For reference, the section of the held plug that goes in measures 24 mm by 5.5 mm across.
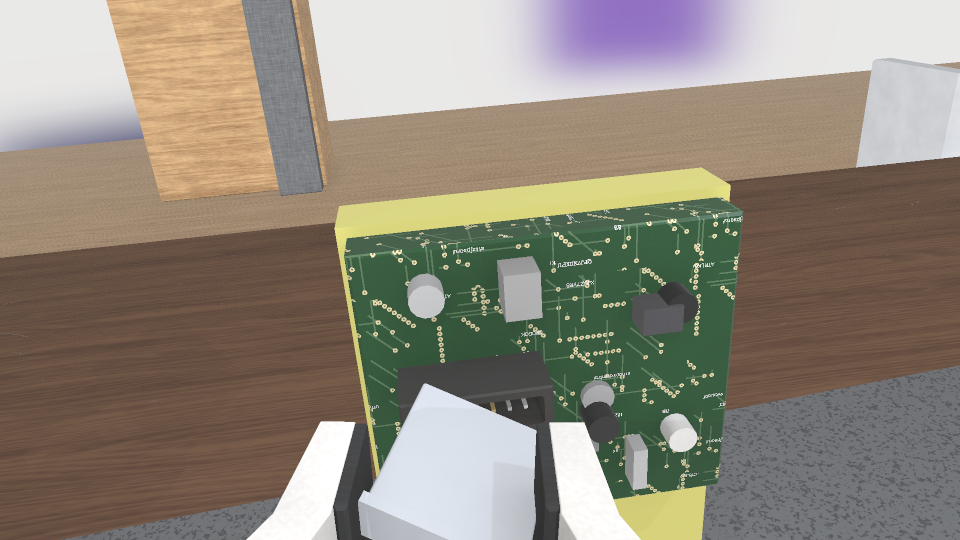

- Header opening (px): [478, 418]
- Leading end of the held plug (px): [482, 420]
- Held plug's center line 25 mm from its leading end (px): [446, 528]
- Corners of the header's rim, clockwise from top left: [409, 413], [544, 395], [545, 422], [413, 440]
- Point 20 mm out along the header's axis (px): [494, 494]
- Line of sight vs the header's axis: 36°
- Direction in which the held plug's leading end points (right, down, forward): [0.21, -0.42, 0.88]
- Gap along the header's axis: 3.9 mm
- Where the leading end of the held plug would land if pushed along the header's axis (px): [480, 407]
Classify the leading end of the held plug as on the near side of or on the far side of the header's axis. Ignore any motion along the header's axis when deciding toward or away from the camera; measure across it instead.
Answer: Near side
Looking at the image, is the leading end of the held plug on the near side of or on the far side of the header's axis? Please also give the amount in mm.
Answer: Near side, 2.3 mm
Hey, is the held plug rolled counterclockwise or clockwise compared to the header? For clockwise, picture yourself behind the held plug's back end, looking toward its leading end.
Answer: Clockwise
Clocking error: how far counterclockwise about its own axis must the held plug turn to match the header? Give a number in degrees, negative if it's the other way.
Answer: +24
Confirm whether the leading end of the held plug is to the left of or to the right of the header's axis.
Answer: Right
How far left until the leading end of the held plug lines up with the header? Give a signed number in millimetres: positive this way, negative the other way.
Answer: +0.6
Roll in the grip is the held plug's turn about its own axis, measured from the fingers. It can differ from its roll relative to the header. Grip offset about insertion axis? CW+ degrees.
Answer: +19°
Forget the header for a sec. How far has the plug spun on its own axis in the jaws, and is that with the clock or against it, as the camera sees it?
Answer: 19 degrees with the clock
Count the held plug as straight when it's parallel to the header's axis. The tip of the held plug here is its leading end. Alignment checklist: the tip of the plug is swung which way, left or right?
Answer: right
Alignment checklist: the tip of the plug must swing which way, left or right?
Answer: left
